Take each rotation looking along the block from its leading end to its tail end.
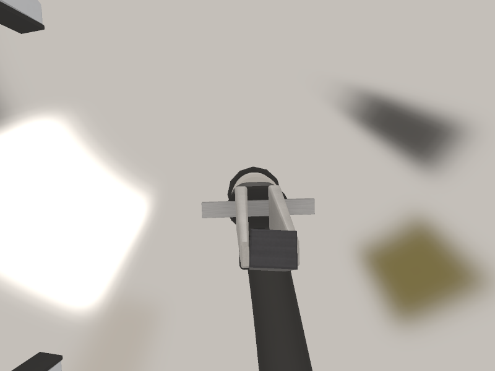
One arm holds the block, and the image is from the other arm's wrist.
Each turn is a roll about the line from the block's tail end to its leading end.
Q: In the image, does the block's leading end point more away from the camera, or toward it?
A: Toward
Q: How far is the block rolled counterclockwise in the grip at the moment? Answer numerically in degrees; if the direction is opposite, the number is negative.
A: -4
